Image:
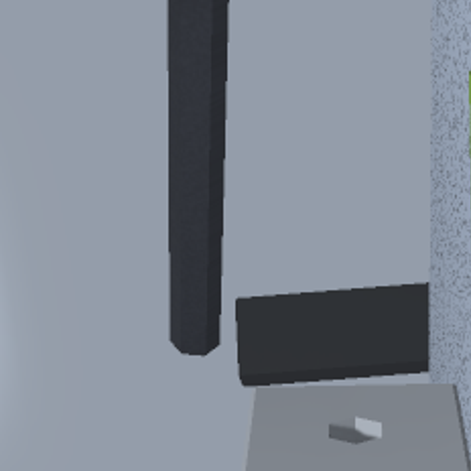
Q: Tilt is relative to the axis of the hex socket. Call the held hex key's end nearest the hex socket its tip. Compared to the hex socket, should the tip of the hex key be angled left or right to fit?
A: Right.

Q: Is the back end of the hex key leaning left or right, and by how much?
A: Right, 6°

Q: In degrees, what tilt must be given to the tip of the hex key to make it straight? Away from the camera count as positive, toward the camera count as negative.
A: -9°

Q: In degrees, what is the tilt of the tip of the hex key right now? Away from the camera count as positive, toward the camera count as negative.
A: +9°

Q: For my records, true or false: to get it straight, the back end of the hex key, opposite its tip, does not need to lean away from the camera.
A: False

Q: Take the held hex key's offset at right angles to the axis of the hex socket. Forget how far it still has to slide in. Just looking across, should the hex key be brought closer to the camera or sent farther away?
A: closer

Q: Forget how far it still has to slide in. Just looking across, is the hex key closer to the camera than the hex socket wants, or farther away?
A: farther away

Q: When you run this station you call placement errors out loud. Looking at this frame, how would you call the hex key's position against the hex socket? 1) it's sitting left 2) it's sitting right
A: 1

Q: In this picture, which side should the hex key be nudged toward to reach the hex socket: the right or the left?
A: It should be nudged toward the right.

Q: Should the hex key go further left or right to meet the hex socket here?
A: right
